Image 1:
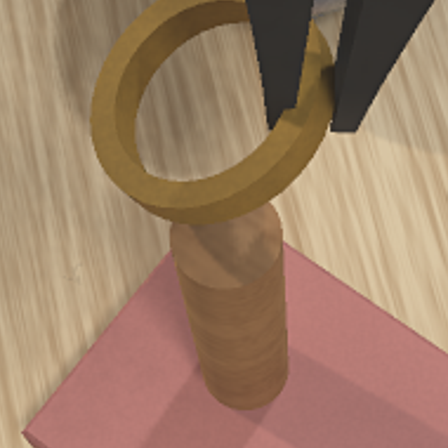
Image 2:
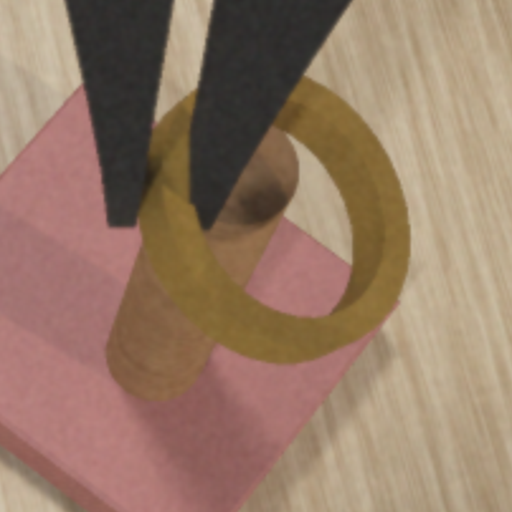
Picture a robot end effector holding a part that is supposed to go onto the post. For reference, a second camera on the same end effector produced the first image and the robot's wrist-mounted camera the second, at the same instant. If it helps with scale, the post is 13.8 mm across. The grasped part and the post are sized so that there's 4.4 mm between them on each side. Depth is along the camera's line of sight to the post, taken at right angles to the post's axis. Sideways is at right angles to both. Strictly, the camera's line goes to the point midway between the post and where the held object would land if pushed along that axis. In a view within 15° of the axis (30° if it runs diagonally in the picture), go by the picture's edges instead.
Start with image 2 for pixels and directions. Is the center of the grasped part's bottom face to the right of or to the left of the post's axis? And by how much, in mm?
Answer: Right, 4.9 mm

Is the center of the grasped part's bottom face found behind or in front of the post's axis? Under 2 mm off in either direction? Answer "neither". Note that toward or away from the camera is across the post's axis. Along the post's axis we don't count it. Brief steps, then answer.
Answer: Image 2: lower end at (261, 225), post at (236, 166)
Image 1: lower end at (220, 109), post at (225, 235)
Let g be the gap along the axis, d the offset away from image 2's camera, and s the offset to the right in image 2
s ≈ 4.9 mm
In image 2 it looks -4.3 mm out along the axis: 0.5 g + 0.86 d - 0.02 s = -4.3
In image 1 it looks 14.4 mm out along the axis: 0.38 g - 0.78 d + 0.49 s = 14.4
Solving: g = 9.8 mm, d = -10.6 mm
=> In front

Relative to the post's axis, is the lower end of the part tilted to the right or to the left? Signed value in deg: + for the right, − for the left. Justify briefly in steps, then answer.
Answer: Lower end at (261, 225)
10 mm back along its center line: (321, 186)
If it were straight, that would be at (284, 178)
The difference has a component of 37.3 px to the right
At about 10.68 px/mm, that's 37.3 / 10.68 = 3.5 mm
Its tail end leans asin(3.5 / 10) = 20° that way, so its lower end points to the left
=> -20
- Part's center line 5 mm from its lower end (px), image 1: (201, 89)
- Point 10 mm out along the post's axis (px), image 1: (221, 201)
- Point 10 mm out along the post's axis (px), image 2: (256, 119)
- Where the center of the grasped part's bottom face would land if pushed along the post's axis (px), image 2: (240, 266)
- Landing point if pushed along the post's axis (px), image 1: (225, 147)

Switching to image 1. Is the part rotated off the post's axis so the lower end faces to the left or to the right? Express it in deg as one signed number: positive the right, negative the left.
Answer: +21
